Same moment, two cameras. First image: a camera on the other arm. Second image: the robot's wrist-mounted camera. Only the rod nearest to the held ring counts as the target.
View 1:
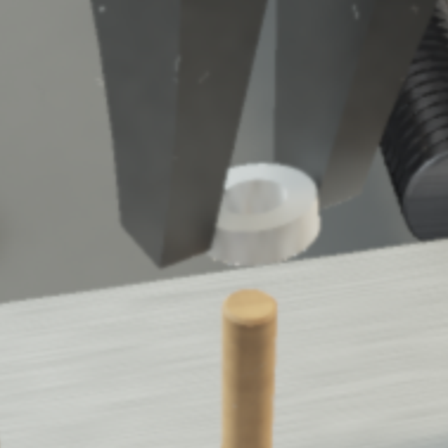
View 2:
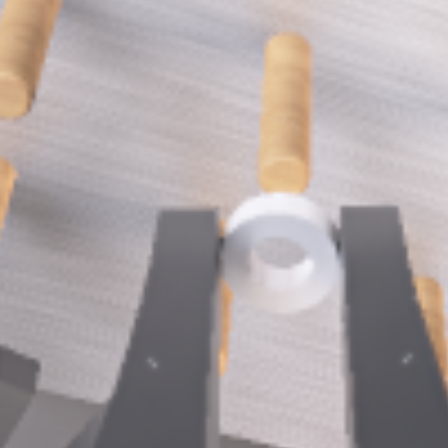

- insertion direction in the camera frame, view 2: [0.00, -0.69, 0.73]
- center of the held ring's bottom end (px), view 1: (257, 232)
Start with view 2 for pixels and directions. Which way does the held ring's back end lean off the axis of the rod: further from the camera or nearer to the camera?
nearer
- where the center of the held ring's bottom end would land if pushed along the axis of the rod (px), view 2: (284, 186)
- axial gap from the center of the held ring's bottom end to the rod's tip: 11 mm
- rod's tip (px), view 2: (283, 179)
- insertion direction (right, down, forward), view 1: [-0.02, 0.64, 0.77]
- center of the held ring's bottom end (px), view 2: (281, 242)
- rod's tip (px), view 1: (250, 303)
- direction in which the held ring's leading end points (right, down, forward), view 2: [0.05, -0.59, 0.81]
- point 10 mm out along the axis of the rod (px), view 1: (251, 235)
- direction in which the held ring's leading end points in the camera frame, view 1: [0.09, 0.69, 0.71]
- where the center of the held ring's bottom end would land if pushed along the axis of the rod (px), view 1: (255, 308)
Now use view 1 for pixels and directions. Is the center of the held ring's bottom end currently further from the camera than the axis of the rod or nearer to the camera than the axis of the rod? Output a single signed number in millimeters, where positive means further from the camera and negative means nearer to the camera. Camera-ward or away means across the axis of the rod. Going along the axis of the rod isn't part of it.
-1
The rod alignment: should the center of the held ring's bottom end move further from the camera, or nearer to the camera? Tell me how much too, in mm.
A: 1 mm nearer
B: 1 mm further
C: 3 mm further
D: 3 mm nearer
B
